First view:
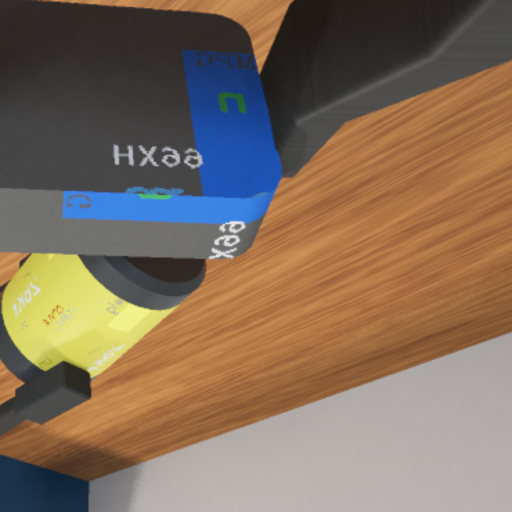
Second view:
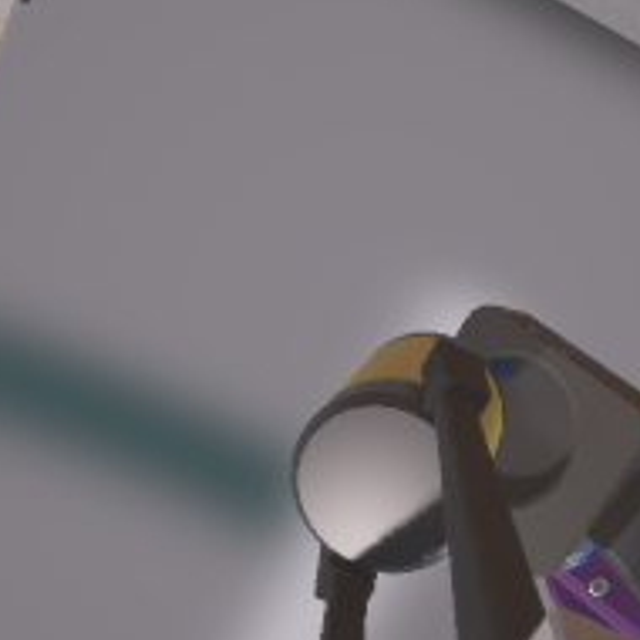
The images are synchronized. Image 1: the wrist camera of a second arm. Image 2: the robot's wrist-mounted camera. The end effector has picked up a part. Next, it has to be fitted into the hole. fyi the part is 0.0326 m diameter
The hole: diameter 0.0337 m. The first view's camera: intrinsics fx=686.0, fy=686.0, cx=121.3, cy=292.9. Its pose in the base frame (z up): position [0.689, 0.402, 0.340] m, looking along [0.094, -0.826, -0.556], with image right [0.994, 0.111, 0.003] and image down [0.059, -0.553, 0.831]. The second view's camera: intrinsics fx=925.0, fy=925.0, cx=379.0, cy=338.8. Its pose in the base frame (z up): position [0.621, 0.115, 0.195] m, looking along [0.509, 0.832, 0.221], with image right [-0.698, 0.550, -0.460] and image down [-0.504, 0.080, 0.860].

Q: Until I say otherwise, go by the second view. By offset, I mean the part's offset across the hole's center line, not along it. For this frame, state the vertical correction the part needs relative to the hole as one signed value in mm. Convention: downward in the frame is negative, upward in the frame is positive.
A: -5.6 mm

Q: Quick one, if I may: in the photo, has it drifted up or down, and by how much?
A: Up, 5.6 mm

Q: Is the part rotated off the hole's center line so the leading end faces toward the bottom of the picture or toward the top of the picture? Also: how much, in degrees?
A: up, 17°

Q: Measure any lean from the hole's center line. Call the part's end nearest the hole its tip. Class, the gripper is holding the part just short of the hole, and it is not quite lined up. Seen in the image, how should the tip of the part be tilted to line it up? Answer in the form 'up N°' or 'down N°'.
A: down 17°

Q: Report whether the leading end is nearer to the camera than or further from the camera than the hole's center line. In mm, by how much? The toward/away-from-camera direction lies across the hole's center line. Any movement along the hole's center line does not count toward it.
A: further, 7.4 mm

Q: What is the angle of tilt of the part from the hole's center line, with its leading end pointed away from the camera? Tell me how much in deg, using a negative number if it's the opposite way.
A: 21
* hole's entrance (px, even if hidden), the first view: (119, 155)
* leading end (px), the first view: (151, 226)
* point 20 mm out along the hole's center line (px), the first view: (109, 224)
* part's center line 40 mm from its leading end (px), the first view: (61, 321)
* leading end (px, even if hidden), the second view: (430, 402)
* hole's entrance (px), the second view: (503, 428)
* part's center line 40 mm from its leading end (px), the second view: (392, 467)
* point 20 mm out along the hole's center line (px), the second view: (461, 429)
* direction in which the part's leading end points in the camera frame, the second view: [0.22, -0.22, 0.95]
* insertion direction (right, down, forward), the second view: [0.55, 0.07, 0.83]
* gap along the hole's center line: 20.7 mm
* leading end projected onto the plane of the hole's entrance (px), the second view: (474, 404)
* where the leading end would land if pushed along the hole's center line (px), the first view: (168, 156)
